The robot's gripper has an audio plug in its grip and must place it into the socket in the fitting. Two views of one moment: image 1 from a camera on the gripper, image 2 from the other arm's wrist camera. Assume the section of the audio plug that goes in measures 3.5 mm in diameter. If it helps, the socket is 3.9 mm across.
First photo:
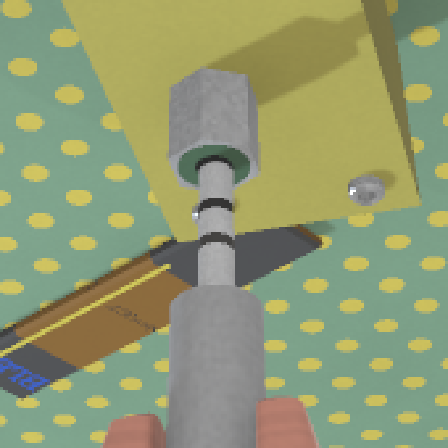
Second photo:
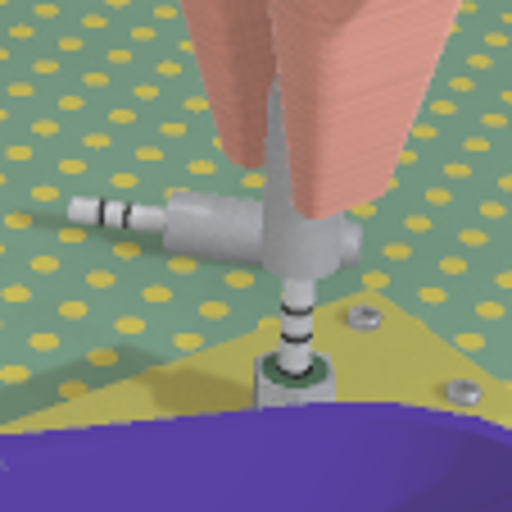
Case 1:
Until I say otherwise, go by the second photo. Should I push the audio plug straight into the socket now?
Yes. It's lined up and straight, so guide it straight in.
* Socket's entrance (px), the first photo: (214, 166)
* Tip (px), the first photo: (215, 167)
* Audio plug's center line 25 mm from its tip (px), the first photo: (216, 443)
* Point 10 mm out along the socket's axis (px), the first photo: (214, 265)
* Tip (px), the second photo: (294, 367)
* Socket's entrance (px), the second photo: (294, 369)
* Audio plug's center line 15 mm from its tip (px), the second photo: (300, 250)
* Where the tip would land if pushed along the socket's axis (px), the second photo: (293, 368)
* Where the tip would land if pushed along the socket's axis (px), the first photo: (215, 166)
